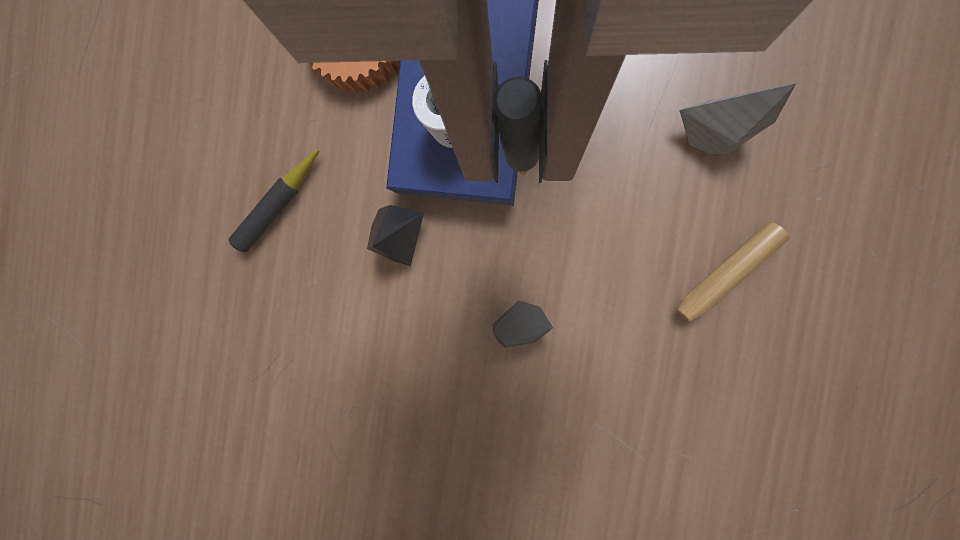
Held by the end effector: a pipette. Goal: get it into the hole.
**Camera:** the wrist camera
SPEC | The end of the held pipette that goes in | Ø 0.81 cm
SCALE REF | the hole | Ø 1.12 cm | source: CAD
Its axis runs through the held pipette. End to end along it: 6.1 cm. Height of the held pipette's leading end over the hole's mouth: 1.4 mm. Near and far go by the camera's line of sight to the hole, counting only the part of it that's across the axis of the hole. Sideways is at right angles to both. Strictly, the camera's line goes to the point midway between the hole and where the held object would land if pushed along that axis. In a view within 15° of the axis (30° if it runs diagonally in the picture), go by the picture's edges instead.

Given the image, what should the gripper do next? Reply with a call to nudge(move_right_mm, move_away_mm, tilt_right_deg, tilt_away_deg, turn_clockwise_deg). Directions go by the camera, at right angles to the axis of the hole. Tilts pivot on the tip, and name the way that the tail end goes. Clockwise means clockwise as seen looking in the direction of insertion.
nudge(-15.0, 37.1, -2, -2, 0)
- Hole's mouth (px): (441, 99)
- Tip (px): (523, 172)
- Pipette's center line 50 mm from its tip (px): (518, 119)
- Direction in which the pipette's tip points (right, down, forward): [0.12, 0.03, 0.99]
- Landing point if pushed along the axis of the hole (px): (523, 173)
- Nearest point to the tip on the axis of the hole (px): (440, 97)
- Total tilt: 2.8 deg
